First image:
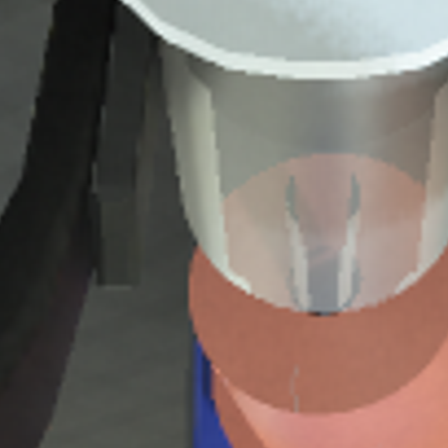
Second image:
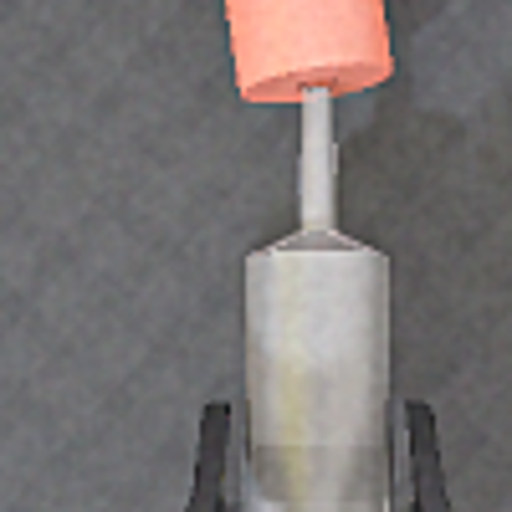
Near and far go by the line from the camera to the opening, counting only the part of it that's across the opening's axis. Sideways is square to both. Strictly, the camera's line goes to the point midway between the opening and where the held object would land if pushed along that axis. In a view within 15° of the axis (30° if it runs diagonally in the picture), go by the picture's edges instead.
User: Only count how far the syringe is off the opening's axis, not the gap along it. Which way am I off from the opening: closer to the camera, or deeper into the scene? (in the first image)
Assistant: Closer to the camera.

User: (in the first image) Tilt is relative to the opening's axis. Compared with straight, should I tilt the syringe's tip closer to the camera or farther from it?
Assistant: Closer to the camera.

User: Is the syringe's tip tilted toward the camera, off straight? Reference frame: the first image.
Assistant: No.

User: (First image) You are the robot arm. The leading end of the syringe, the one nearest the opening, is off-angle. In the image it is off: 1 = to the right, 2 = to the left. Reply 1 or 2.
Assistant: 2

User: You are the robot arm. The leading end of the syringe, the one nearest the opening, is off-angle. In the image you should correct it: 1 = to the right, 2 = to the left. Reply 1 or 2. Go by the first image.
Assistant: 1
